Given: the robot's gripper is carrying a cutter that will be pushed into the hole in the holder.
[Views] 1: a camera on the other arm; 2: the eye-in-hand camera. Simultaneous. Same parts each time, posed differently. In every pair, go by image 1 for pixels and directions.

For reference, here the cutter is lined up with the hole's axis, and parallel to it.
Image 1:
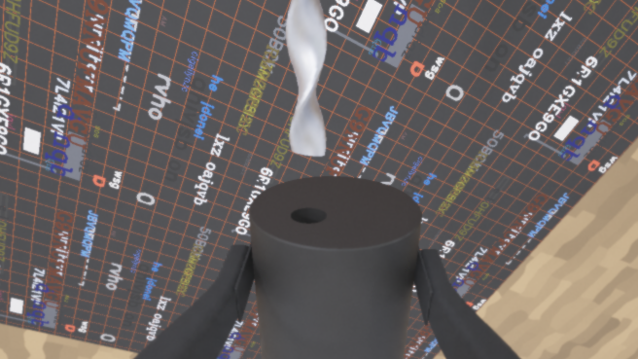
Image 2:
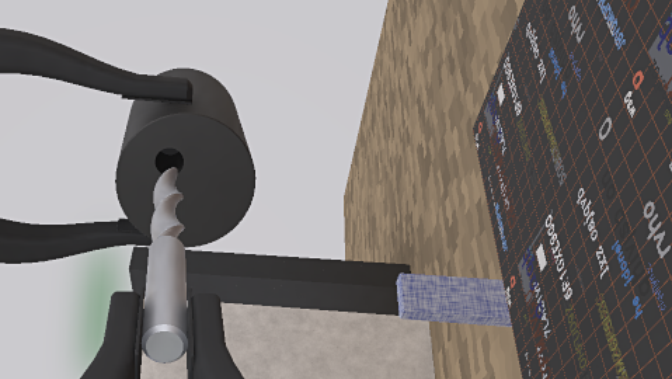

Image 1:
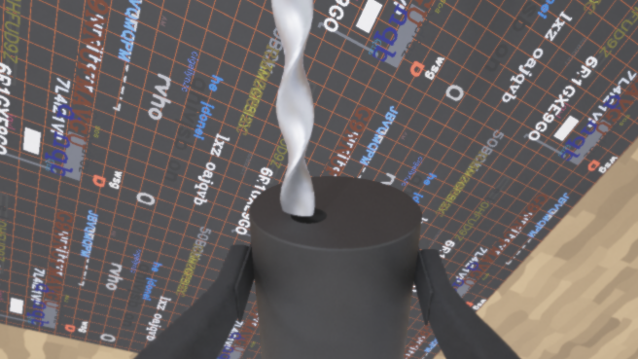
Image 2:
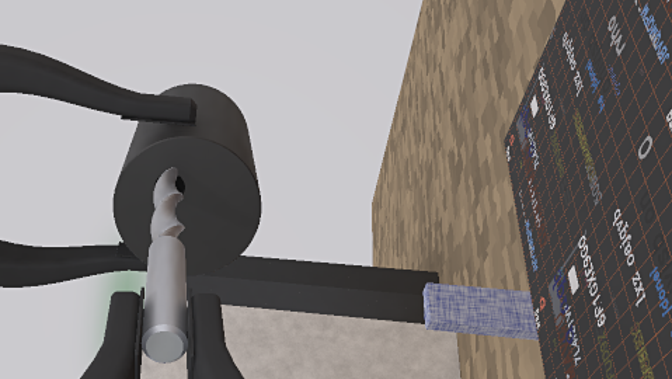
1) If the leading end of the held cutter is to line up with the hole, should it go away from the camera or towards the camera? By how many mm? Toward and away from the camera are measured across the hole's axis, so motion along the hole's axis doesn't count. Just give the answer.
0 mm
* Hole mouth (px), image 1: (308, 215)
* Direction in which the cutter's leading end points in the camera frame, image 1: [-0.04, 0.88, 0.48]
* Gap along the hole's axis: 1 mm

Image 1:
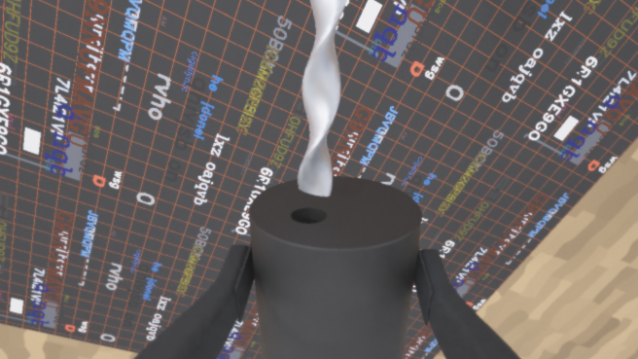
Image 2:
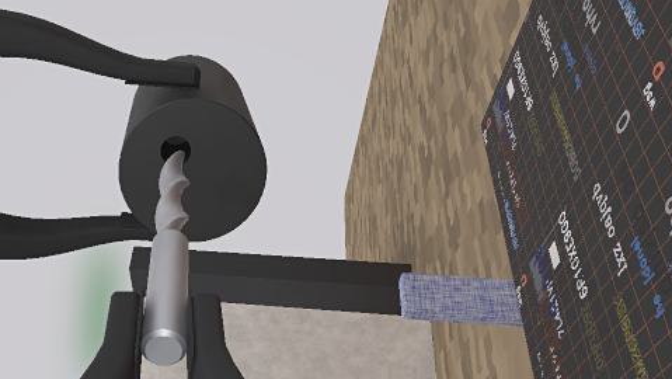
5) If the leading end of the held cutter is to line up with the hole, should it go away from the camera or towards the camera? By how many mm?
0 mm
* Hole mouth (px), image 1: (308, 215)
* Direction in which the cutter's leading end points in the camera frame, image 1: [-0.11, 0.84, 0.53]
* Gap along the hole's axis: 7 mm
